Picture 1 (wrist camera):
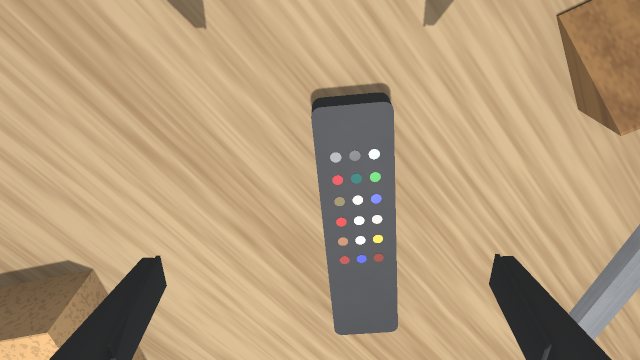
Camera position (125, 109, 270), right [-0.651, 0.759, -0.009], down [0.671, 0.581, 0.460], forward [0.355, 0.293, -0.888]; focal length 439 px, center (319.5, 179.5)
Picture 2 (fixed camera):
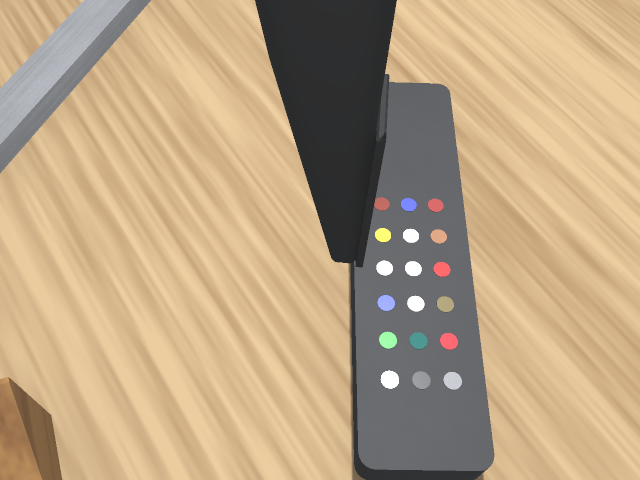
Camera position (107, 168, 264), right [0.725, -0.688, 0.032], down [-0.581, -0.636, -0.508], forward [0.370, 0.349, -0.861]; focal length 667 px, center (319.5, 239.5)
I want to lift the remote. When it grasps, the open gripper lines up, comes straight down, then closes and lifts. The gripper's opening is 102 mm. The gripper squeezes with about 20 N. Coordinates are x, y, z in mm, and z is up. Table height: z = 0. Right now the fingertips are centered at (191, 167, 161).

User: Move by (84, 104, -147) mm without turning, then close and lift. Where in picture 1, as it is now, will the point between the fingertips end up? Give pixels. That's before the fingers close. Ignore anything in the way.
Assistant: (357, 282)

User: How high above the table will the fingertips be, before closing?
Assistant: 14 mm

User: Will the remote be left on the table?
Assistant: No.

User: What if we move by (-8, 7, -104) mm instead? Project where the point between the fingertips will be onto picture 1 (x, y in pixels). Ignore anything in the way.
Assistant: (346, 138)

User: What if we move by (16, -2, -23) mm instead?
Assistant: (294, 253)
